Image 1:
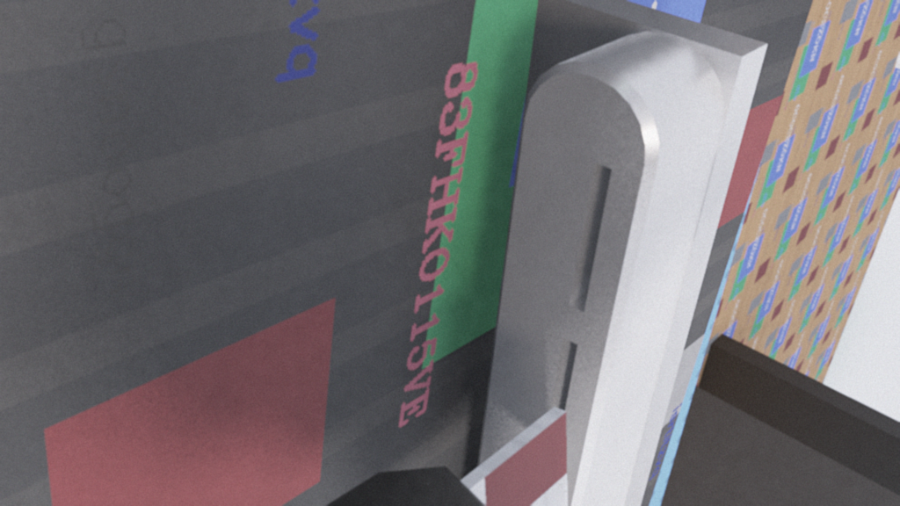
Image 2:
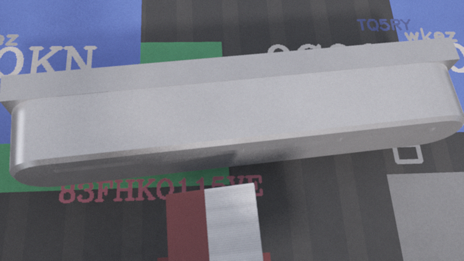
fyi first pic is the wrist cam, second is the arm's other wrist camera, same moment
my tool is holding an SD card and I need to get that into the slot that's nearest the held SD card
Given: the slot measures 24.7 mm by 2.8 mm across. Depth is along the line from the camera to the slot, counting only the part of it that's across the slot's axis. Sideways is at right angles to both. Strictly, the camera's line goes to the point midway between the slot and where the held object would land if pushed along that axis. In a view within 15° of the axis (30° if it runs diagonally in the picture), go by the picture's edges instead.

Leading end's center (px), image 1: (561, 477)
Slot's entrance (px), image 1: (559, 399)
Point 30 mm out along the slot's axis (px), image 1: (438, 499)
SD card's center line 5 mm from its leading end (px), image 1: (542, 494)
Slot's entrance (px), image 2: (203, 154)
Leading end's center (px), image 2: (209, 189)
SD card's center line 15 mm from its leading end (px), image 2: (214, 245)
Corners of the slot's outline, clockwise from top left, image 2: (161, 157), (244, 148), (243, 152), (162, 161)
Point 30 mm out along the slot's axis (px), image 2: (216, 255)
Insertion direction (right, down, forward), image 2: [-0.14, -0.91, 0.39]
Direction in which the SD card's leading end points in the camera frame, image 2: [-0.09, -0.91, 0.39]
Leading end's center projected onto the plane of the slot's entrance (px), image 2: (203, 142)
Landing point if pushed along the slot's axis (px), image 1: (611, 430)
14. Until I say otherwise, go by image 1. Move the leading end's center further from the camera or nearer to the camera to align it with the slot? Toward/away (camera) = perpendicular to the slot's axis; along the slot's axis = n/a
Further
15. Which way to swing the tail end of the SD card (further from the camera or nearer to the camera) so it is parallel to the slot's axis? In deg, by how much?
Further, 3°
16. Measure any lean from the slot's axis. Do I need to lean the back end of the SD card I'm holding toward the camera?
No.
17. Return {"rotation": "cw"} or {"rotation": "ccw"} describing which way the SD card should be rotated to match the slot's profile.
{"rotation": "cw"}
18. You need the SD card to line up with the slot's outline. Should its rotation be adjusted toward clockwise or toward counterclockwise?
It should be adjusted toward clockwise.
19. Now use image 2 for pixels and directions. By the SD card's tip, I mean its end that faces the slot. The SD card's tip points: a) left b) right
b
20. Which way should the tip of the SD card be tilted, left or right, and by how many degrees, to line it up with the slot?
Left, 3 degrees
